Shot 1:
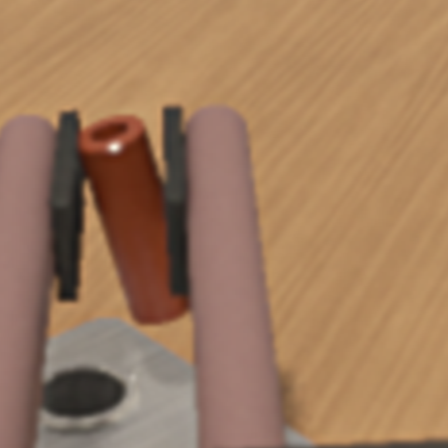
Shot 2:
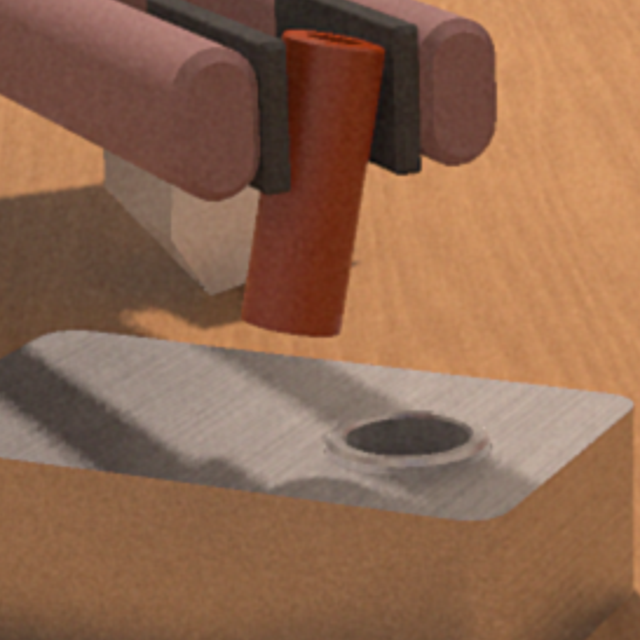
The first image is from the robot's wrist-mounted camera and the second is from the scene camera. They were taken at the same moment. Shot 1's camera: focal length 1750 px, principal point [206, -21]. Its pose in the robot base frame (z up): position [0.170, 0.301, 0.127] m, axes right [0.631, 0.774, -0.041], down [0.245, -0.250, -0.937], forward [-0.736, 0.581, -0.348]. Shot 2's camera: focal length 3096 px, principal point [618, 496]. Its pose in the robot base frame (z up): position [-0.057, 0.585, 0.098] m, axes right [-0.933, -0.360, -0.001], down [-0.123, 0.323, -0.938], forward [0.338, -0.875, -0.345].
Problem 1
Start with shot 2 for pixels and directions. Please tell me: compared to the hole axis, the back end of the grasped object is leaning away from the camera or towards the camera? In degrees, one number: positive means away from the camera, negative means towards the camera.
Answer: 6
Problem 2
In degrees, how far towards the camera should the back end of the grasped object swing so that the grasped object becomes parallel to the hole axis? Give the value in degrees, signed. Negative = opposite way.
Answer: 6
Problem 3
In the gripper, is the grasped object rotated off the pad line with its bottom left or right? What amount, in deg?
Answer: Left, 12°
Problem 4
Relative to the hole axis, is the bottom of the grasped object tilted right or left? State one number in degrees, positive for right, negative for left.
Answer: -11
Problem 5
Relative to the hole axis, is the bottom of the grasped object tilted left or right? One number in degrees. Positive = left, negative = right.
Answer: 11
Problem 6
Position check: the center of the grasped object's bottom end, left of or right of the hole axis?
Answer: Left
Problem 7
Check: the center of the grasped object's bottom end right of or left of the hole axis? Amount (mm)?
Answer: Left, 8.3 mm
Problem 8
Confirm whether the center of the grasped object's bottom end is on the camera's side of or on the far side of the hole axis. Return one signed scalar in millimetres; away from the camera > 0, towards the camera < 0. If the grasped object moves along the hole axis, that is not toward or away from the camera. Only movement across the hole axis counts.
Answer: -4.0
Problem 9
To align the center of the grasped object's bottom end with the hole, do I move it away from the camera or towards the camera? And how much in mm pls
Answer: Away, 4.0 mm
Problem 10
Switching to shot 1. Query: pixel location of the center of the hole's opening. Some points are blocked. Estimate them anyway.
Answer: [81, 391]
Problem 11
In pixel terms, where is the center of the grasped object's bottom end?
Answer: [163, 305]
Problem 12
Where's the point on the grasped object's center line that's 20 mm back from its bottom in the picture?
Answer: [111, 138]
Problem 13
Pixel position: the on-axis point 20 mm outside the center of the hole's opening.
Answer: [68, 223]
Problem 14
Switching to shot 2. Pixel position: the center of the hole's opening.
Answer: [407, 434]
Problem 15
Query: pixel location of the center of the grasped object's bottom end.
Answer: [290, 325]
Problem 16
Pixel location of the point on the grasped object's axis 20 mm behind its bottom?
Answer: [333, 50]
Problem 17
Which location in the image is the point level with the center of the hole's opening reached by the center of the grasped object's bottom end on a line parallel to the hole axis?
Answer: [296, 455]
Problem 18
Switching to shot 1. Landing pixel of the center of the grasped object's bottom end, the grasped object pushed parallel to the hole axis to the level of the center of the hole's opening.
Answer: [168, 387]
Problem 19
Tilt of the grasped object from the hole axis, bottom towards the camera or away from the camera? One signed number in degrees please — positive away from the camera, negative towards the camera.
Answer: 0
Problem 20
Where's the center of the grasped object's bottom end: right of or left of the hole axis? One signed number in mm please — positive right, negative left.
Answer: 9.2
